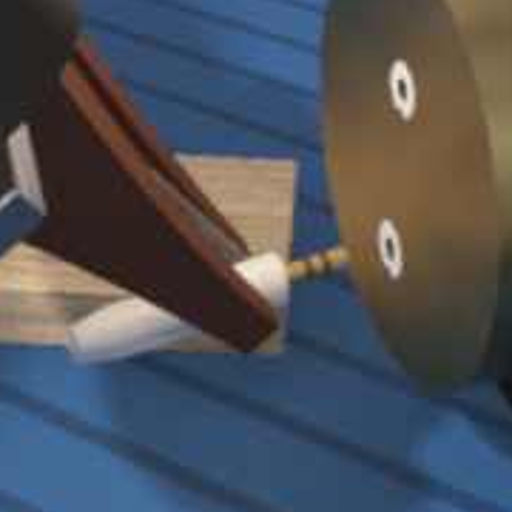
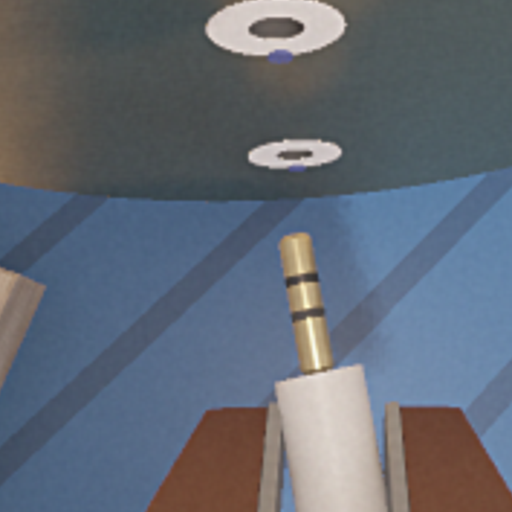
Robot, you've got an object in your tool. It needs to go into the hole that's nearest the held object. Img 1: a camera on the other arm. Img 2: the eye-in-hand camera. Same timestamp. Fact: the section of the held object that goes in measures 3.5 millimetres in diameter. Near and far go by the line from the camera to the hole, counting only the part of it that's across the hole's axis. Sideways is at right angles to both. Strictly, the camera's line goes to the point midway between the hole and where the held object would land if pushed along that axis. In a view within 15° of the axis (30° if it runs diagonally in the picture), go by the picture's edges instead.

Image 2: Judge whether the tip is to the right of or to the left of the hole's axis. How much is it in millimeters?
0 mm
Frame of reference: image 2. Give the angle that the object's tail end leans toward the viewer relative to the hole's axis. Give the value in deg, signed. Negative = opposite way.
-2
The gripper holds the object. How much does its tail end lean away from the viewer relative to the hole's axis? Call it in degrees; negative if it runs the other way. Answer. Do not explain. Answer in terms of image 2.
2
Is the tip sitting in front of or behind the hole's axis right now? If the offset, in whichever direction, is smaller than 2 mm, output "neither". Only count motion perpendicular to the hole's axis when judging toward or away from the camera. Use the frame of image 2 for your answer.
neither
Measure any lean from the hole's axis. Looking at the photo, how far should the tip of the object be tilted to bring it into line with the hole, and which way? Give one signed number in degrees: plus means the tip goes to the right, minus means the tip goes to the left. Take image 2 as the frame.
7°
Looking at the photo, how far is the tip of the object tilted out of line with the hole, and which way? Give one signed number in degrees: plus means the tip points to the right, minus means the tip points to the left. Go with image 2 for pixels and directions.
-7°
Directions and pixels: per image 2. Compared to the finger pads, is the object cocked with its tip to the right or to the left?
left
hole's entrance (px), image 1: [390, 248]
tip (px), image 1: [345, 255]
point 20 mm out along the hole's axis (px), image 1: [289, 268]
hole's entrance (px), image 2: [294, 154]
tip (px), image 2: [294, 235]
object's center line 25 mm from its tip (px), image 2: [339, 492]
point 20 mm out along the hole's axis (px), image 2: [304, 345]
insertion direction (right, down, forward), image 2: [-0.07, -0.93, 0.37]
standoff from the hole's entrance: 9 mm
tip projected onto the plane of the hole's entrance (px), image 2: [290, 154]
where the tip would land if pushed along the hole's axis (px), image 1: [389, 247]
